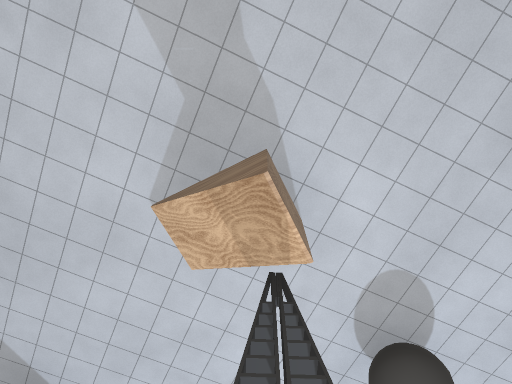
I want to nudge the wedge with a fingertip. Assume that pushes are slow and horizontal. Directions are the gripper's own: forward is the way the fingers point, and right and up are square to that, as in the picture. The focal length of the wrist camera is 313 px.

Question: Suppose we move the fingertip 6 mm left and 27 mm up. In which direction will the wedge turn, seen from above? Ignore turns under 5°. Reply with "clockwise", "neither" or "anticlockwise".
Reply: anticlockwise
